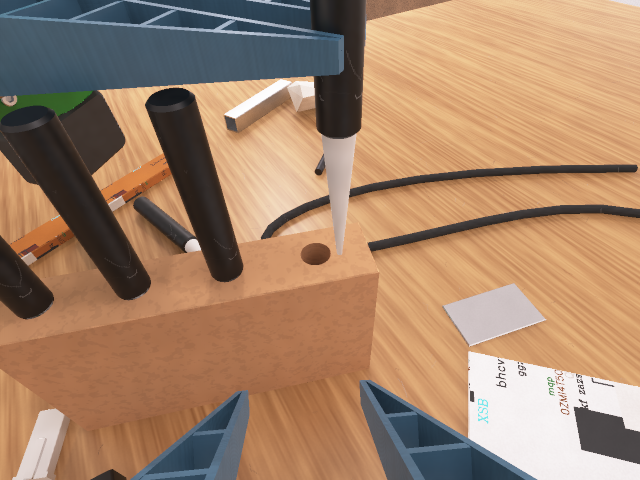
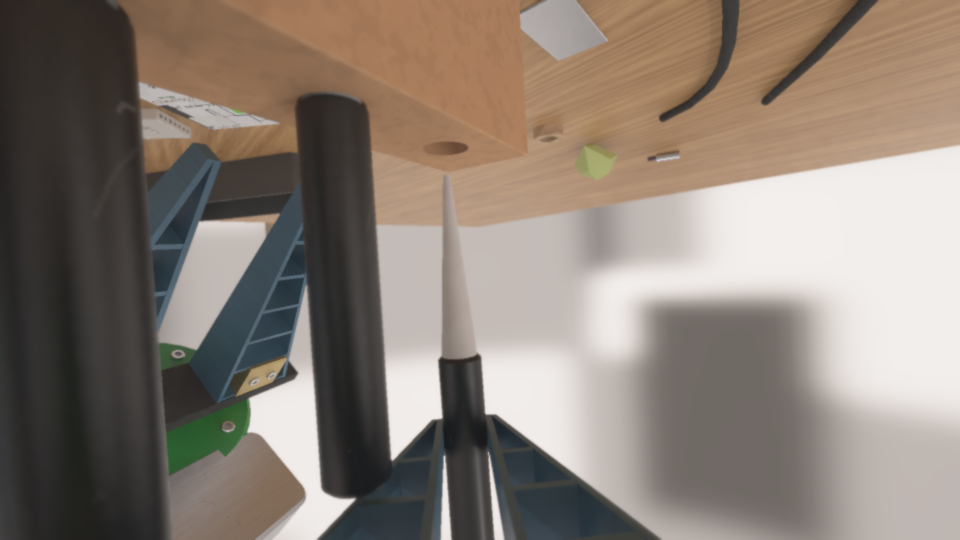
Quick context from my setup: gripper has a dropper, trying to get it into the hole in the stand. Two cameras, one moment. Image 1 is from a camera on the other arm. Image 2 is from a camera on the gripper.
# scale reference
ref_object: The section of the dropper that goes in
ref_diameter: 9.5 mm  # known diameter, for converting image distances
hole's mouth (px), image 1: (315, 253)
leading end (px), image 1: (339, 253)
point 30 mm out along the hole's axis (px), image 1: (310, 188)
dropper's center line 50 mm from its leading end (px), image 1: (338, 120)
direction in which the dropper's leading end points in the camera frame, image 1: [0.04, 0.71, 0.71]
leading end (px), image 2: (446, 175)
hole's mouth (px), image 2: (445, 148)
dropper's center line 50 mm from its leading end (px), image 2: (460, 364)
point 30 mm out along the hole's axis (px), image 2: (453, 274)
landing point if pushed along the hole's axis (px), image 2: (445, 159)
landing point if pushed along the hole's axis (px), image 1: (339, 261)
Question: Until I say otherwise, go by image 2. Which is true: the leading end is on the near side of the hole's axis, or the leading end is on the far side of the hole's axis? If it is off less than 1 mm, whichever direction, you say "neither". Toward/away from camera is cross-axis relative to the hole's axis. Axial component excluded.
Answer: far side
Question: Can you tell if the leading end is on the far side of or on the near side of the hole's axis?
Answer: far side
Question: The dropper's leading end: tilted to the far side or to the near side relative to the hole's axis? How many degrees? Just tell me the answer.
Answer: 0°
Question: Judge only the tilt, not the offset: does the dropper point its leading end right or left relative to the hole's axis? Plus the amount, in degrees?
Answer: left, 1°
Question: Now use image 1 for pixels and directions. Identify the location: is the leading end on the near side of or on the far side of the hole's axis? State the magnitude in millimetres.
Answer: near side, 4.1 mm
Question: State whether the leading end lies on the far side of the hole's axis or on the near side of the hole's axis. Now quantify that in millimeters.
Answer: near side, 4.1 mm
